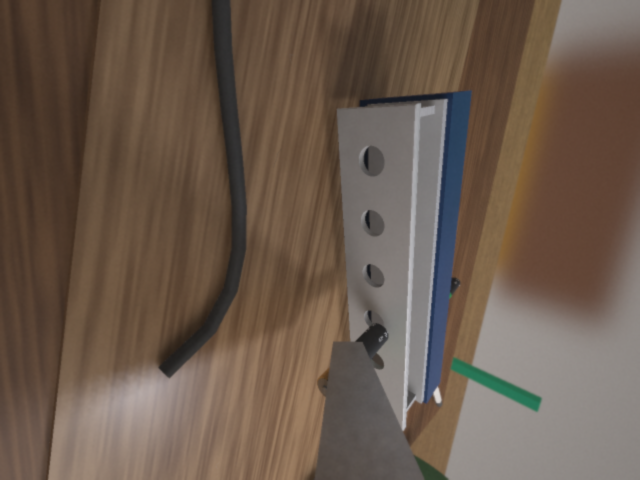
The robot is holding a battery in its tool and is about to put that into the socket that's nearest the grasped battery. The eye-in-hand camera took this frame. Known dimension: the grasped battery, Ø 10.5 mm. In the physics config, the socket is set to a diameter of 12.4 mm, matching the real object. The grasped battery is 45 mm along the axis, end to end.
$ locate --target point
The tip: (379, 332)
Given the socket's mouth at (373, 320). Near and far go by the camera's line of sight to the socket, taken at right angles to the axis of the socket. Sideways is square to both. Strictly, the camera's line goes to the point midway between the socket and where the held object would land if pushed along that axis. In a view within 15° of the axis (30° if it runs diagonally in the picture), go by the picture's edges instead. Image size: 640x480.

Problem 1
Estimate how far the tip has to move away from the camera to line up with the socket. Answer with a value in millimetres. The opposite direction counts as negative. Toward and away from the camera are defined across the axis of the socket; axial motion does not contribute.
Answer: 0
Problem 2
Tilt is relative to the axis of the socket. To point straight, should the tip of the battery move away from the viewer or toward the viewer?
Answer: toward
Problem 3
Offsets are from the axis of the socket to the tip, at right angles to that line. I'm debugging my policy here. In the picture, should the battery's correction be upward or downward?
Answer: Upward
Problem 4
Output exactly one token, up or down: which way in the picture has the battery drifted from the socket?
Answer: down
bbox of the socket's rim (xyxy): [364, 310, 384, 331]
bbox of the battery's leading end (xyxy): [370, 323, 388, 341]
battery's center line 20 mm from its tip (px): (358, 354)
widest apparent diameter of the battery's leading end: 21 px
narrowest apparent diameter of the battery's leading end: 14 px
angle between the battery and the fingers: 37°
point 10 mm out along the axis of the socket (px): (362, 331)
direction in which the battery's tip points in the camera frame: [0.62, -0.30, 0.73]
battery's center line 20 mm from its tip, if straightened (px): (355, 356)
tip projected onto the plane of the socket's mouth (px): (382, 329)
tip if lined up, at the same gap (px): (370, 323)
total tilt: 7°
